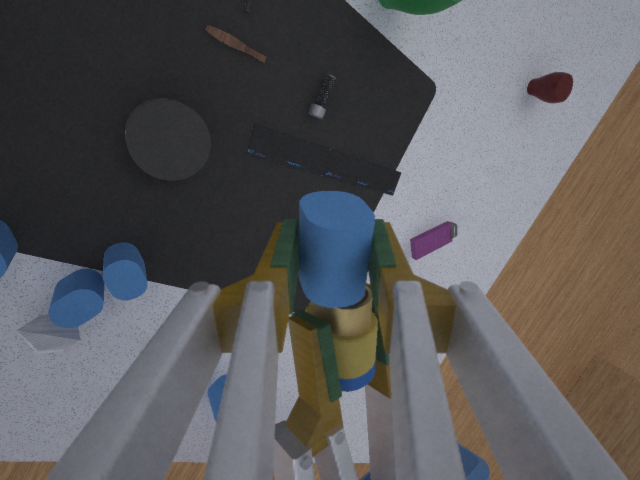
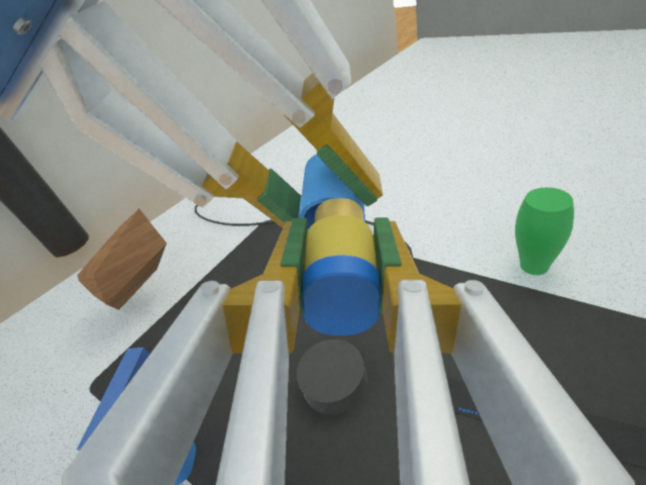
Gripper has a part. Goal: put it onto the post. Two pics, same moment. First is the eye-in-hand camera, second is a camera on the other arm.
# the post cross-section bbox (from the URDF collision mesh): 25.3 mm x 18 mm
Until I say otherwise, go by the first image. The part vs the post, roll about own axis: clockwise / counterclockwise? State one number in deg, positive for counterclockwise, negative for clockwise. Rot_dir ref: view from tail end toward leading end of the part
-22.9
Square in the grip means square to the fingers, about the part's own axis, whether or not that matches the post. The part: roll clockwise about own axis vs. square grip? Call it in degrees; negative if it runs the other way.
-16.0
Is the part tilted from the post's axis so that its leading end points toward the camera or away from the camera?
Away
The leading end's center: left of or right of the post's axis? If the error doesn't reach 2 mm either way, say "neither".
Left
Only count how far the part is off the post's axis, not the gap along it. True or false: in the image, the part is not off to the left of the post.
False
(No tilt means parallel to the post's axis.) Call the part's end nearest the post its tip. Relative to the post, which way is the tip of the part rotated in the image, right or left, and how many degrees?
Left, 3.8 degrees
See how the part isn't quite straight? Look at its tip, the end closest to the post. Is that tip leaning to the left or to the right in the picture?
Left
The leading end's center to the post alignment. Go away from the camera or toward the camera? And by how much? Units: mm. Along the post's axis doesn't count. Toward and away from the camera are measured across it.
0.9 mm toward
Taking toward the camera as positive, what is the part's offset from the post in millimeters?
-0.9 mm
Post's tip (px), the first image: (340, 289)
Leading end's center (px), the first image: (330, 281)
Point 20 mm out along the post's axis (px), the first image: (341, 242)
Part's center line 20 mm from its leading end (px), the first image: (334, 235)
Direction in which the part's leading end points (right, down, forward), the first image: [-0.06, 0.86, 0.50]
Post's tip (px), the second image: (339, 225)
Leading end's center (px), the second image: (333, 227)
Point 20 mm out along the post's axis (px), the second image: (338, 194)
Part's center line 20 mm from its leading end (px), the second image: (333, 194)
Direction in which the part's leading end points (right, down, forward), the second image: [-0.02, 0.73, -0.68]
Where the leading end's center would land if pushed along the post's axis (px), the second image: (333, 231)
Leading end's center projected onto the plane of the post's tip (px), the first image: (330, 287)
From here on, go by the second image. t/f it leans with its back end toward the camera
true
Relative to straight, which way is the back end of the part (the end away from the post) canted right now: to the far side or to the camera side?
Camera side
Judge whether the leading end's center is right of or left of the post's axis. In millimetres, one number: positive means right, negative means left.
-2.4
